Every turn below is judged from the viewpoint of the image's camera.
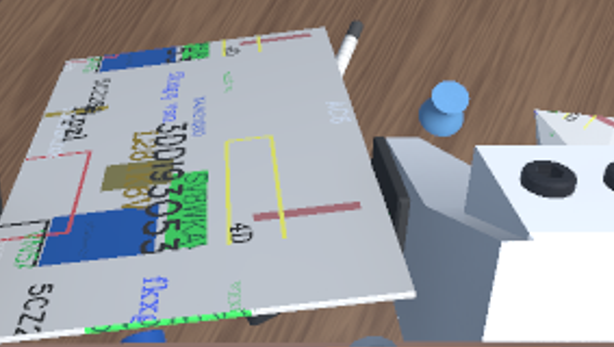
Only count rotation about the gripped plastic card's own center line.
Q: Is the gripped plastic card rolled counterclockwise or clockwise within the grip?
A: Counterclockwise
